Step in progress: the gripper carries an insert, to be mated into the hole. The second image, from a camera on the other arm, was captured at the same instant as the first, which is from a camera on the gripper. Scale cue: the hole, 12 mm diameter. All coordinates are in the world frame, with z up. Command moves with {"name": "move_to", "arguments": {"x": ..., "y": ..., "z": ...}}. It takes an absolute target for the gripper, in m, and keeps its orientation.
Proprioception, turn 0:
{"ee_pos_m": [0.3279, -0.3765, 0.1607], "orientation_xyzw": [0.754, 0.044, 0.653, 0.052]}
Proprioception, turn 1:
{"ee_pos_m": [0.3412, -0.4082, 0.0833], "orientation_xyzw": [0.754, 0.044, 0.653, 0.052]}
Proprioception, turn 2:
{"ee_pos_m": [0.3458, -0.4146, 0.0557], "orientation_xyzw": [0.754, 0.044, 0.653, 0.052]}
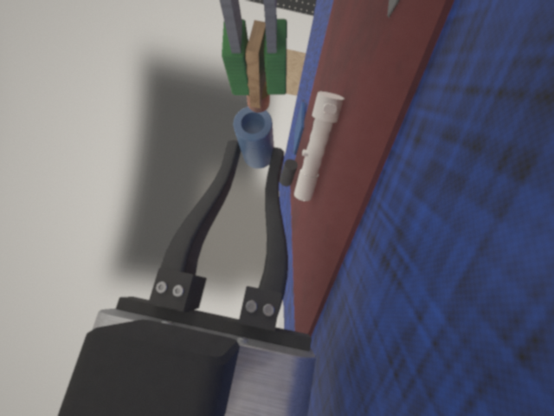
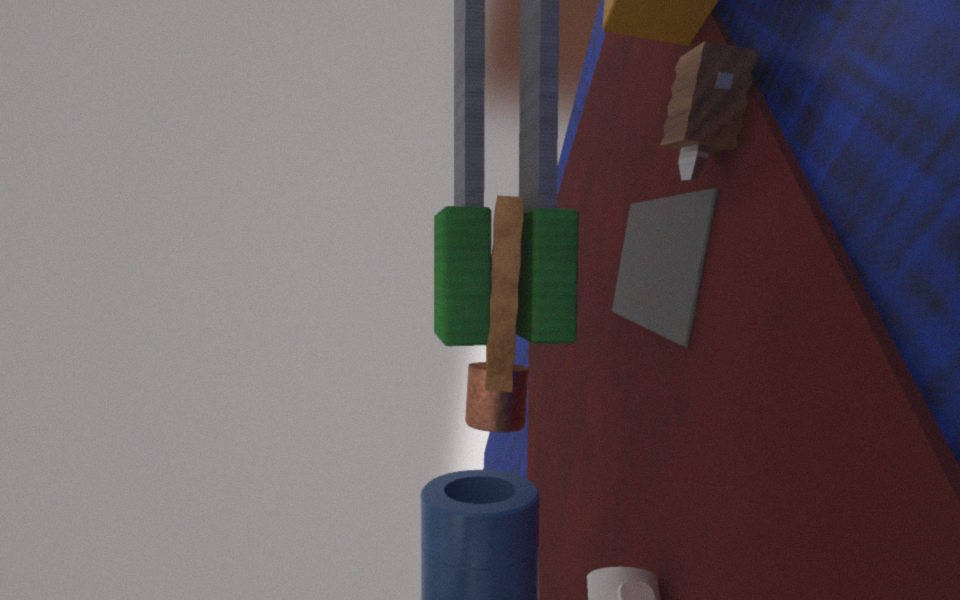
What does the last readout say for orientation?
[0.754, 0.044, 0.653, 0.052]

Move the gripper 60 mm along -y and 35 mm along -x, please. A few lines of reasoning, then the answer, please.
Now at [0.3458, -0.4146, 0.0557]
Move by [-0.0350, -0.0600, 0.0000]
x: 0.3458 - 0.0350 = 0.3108
y: -0.4146 - 0.0600 = -0.4746
z: 0.0557 + 0.0000 = 0.0557
Final answer: {"name": "move_to", "arguments": {"x": 0.3108, "y": -0.4746, "z": 0.0557}}
